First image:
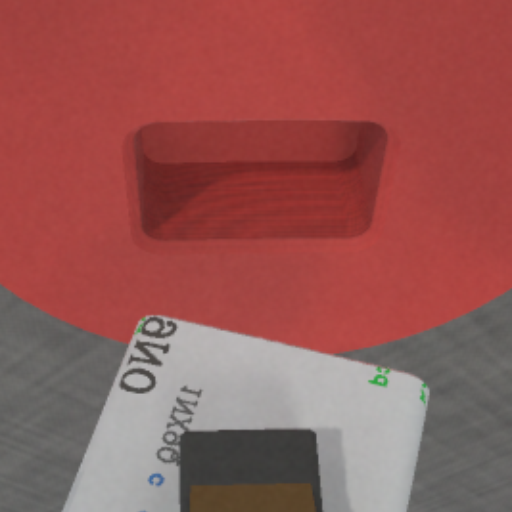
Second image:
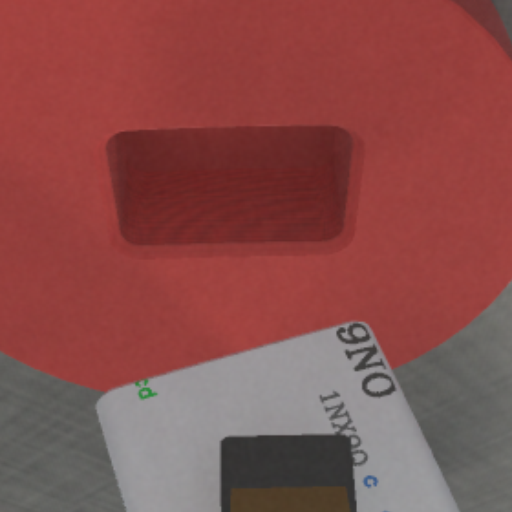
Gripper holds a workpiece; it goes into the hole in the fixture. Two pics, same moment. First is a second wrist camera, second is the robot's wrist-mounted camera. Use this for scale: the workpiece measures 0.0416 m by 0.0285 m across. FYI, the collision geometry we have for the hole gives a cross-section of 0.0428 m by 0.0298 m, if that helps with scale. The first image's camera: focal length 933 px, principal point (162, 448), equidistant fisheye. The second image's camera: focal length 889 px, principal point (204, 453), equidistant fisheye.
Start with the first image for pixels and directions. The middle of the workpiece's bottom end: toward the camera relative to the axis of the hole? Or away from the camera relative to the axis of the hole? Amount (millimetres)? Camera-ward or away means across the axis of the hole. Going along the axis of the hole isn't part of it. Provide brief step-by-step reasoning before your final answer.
The first image: leading end at (278, 395), hole at (260, 191)
The second image: leading end at (235, 401), hole at (230, 195)
Let g be the gap along the axis, d the offset away from the first image's camera, and s the offset to the right in the first image
s ≈ 0.2 mm
In the first image it looks 30.1 mm out along the axis: 0.72 g + 0.7 d = 30.1
In the second image it looks 31.3 mm out along the axis: 0.71 g - 0.71 d + 0.07 s = 31.3
Solving: g = 42.9 mm, d = -1.1 mm
So: toward, 1.1 mm
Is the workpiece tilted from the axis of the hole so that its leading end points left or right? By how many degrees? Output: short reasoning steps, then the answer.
Leading end at (278, 395)
10 mm back along its center line: (261, 452)
If it were straight, that would be at (282, 455)
The difference has a component of 20.8 px left
At about 7.03 px/mm, that's 20.8 / 7.03 = 3.0 mm
Its tail end leans asin(3.0 / 10) = 17° that way, so its leading end points right
So: right, 17°
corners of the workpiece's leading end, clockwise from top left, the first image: (145, 311), (426, 377), (393, 470), (155, 411)
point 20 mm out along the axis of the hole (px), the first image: (268, 278)
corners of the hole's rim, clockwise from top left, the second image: (102, 139), (355, 133), (342, 248), (122, 253)
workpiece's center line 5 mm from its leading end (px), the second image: (245, 428)
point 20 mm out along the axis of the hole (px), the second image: (233, 280)
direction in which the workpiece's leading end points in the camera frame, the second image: [-0.30, -0.84, 0.46]
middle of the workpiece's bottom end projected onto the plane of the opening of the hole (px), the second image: (230, 200)
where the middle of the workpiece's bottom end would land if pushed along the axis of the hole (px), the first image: (260, 186)
